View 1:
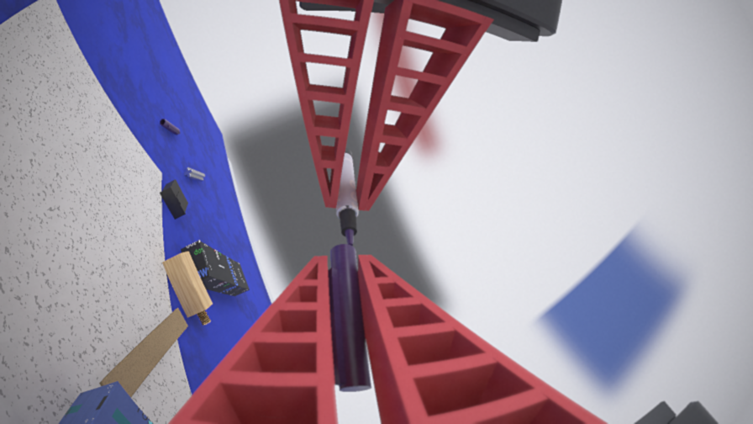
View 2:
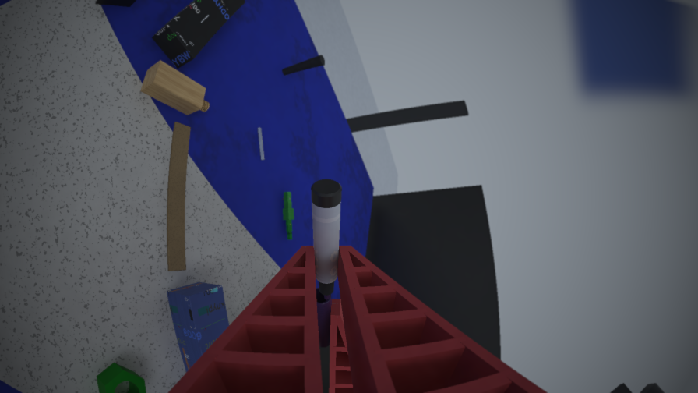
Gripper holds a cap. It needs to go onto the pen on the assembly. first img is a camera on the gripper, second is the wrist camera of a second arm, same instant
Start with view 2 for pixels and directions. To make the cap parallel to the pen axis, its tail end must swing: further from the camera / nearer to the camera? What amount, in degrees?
Nearer, 1.4°

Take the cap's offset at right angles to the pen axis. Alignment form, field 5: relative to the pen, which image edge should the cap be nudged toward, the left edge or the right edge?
Right edge

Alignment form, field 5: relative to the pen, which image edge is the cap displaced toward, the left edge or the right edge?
Left edge

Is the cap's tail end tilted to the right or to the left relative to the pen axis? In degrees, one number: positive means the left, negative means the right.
-0.2

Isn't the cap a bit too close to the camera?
No

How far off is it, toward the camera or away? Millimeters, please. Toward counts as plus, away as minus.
-2.2 mm
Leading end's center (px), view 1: [342, 251]
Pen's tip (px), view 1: [350, 245]
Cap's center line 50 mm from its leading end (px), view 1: [354, 383]
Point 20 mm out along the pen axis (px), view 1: [354, 290]
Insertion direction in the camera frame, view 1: [-0.13, -0.70, 0.70]
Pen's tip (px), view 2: [326, 297]
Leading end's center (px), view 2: [320, 295]
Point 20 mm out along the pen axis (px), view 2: [326, 319]
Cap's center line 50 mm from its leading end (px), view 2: [323, 339]
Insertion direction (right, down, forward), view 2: [0.06, -0.82, -0.57]
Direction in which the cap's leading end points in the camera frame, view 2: [0.05, -0.80, -0.59]
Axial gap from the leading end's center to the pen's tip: 1.3 mm
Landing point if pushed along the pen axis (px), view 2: [320, 293]
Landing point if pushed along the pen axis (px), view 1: [342, 248]
